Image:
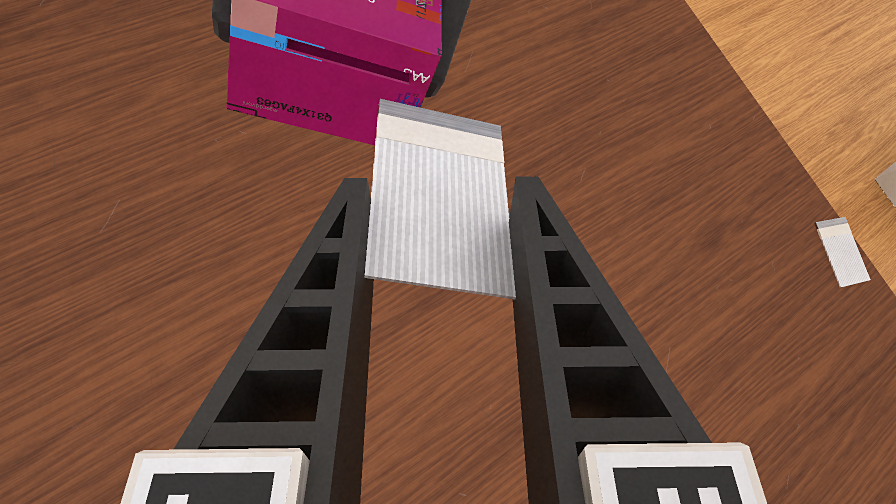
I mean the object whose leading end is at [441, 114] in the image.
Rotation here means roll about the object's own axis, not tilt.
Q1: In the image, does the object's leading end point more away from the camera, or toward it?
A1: Away
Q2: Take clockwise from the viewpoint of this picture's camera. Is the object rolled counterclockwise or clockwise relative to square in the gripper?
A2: Clockwise
